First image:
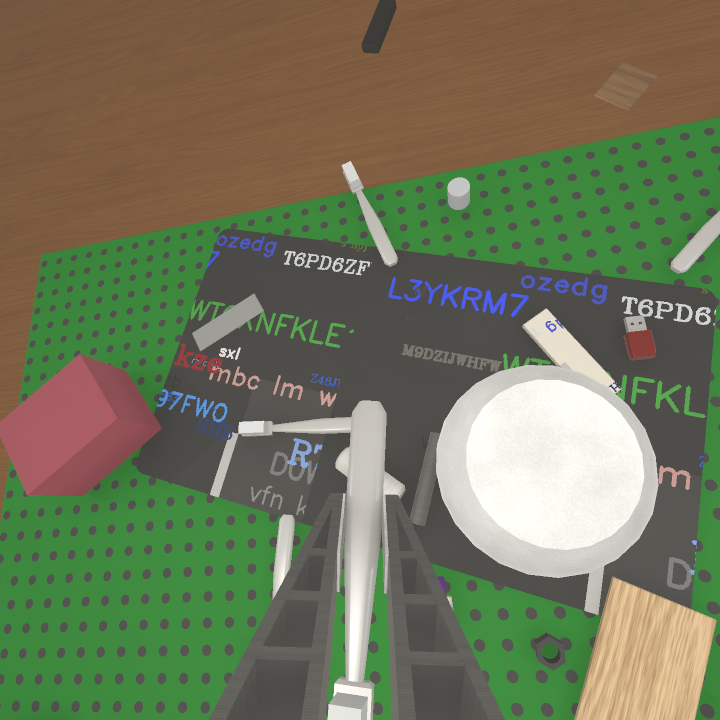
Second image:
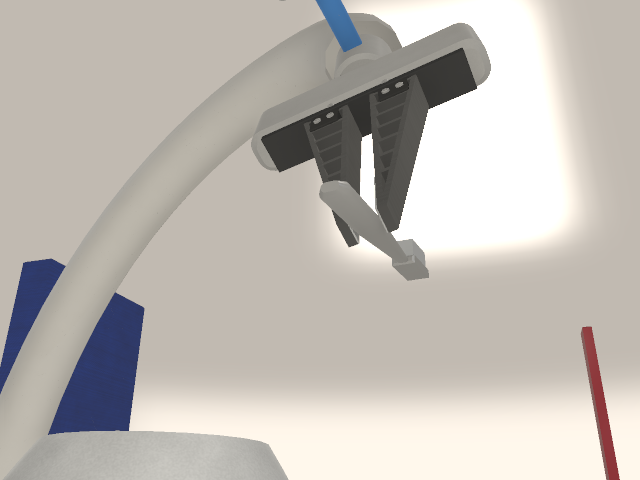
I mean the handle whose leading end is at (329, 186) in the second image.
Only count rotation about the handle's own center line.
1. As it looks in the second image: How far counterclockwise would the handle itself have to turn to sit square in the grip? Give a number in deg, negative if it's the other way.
12
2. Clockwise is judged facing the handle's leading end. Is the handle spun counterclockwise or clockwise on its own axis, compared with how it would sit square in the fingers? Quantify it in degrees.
12 deg clockwise
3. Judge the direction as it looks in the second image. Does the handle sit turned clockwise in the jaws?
yes
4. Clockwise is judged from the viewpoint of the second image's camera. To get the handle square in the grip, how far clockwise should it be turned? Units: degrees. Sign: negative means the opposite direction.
-12
